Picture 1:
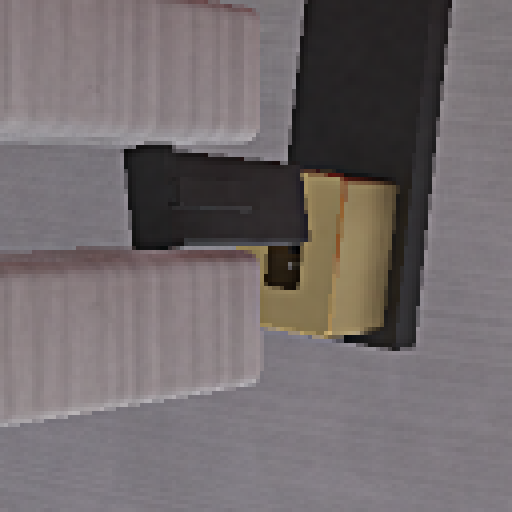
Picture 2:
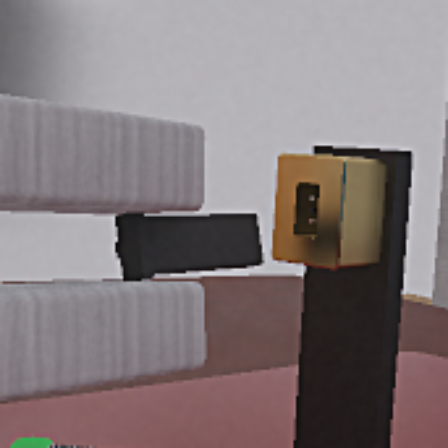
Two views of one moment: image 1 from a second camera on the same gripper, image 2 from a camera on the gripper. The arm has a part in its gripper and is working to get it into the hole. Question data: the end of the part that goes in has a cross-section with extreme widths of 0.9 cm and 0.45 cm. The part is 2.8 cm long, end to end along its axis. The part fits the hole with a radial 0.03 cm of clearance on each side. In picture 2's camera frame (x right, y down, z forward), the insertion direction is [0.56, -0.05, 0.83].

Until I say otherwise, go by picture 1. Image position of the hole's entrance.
[284, 249]

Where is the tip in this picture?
[290, 205]

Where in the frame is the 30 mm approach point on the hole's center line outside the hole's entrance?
[130, 251]

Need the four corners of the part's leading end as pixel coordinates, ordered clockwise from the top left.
[269, 170], [302, 163], [311, 241], [278, 247]

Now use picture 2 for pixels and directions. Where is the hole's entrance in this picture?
[306, 209]

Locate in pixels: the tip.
[252, 240]

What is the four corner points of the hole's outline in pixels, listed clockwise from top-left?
[296, 181], [319, 183], [316, 238], [293, 235]

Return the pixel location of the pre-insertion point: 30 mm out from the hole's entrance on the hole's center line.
[186, 209]

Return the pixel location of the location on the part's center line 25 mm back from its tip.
[143, 246]

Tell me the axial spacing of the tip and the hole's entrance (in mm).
7.9 mm

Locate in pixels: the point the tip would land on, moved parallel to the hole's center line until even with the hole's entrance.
[281, 239]

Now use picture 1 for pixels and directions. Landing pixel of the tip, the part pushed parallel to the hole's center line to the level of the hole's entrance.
[325, 207]

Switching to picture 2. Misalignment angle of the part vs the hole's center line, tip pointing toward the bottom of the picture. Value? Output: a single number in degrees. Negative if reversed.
0

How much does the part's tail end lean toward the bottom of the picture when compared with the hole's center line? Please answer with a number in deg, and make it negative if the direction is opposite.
0

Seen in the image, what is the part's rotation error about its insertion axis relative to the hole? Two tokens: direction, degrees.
anticlockwise 15

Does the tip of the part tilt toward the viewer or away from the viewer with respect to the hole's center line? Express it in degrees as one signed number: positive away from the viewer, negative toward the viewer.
-2

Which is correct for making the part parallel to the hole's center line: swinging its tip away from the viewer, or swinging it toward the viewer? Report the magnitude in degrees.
Away, 2°

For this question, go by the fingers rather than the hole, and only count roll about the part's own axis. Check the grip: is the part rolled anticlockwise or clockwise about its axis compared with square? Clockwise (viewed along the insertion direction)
Anticlockwise

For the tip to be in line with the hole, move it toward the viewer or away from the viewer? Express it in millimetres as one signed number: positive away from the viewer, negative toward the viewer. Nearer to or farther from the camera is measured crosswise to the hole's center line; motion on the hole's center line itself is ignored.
-5.9

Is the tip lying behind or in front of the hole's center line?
Behind

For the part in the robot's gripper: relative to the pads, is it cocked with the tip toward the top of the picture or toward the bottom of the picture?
Up

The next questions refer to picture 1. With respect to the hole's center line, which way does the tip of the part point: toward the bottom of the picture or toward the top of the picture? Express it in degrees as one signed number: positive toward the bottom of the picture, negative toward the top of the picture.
1
